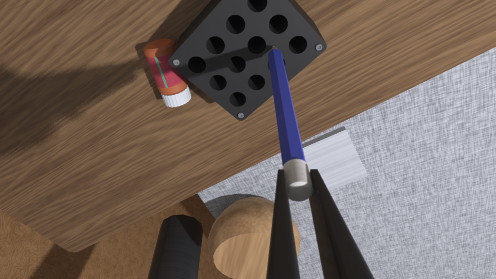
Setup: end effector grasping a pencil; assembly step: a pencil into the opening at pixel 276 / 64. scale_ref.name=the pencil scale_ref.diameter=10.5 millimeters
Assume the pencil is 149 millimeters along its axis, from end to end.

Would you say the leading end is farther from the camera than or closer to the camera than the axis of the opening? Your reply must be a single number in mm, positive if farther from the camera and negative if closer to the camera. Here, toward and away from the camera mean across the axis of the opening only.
-14.3

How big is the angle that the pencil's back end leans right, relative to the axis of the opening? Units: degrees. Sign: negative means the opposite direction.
-0.3
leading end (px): (273, 46)
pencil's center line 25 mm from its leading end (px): (276, 60)
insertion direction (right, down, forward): [-0.02, -0.58, 0.81]
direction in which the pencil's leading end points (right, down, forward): [-0.01, -0.59, 0.81]
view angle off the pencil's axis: 21.3 degrees
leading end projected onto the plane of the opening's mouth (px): (273, 46)
